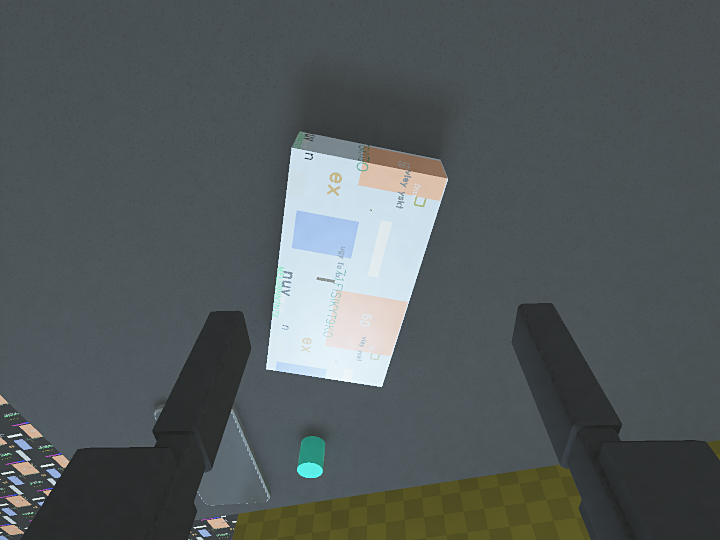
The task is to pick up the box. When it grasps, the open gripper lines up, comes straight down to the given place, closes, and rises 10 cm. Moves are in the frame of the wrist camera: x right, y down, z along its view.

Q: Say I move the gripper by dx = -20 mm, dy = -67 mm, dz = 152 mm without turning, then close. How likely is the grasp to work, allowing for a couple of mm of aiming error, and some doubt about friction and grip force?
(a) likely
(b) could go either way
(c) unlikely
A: c

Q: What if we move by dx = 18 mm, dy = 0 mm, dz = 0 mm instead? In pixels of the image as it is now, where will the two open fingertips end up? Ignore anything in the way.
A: (314, 330) and (582, 324)
